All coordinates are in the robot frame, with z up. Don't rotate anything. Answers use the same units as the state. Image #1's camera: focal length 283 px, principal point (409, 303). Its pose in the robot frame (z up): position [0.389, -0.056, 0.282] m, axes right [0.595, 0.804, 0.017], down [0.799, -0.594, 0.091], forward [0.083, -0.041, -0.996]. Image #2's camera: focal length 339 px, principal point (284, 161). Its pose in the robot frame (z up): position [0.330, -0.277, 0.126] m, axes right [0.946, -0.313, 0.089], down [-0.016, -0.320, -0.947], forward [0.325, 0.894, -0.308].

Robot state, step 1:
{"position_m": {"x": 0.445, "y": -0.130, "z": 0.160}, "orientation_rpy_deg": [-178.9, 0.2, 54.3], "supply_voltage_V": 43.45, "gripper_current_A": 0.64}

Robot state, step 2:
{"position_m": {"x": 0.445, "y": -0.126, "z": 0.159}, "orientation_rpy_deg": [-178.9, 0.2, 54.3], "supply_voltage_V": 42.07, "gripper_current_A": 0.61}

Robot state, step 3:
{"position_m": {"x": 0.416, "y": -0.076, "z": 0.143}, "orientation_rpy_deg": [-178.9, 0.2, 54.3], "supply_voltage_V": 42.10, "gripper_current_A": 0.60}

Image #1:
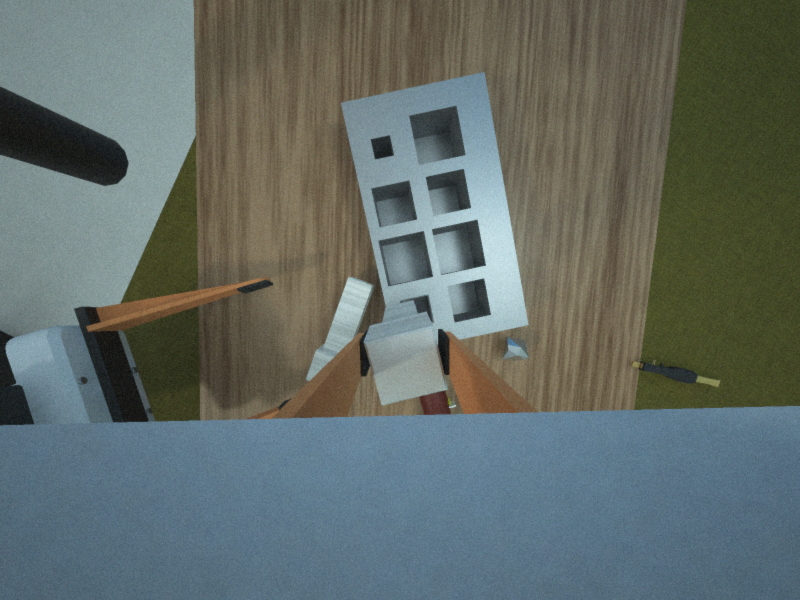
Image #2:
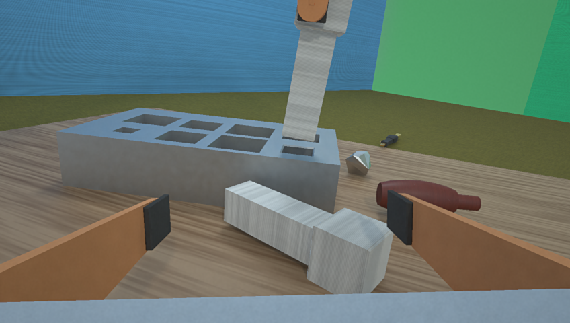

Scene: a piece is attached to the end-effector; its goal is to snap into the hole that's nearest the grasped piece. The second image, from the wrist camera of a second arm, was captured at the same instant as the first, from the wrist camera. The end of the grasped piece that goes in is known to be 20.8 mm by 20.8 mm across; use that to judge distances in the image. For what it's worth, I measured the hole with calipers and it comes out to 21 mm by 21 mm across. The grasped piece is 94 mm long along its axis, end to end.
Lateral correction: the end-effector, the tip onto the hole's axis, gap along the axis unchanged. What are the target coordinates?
{"x": 0.421, "y": -0.066, "z": 0.143}
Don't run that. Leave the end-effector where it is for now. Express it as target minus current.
{"x": 0.000, "y": 0.000, "z": 0.000}
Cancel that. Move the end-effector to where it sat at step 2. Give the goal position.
{"x": 0.445, "y": -0.126, "z": 0.159}
